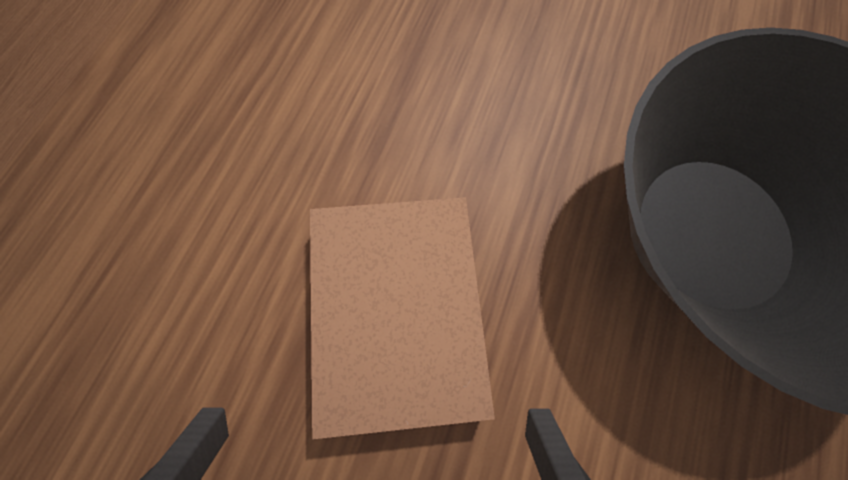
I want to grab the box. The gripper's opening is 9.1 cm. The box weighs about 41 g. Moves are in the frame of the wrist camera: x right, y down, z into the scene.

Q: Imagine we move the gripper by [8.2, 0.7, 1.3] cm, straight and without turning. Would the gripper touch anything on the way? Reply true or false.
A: false

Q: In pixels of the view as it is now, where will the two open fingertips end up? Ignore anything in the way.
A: [490, 424] and [751, 424]

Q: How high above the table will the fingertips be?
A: 5.4 cm

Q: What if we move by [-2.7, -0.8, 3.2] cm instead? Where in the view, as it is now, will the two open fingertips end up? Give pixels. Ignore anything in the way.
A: [205, 358] and [435, 360]

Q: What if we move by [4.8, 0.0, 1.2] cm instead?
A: [390, 402] and [654, 403]

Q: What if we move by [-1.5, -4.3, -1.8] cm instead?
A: [127, 289] and [488, 293]

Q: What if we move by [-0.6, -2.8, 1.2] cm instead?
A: [230, 320] and [497, 323]

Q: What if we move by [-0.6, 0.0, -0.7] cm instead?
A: [192, 435] and [513, 435]

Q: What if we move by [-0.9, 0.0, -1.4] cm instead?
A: [160, 450] and [506, 450]
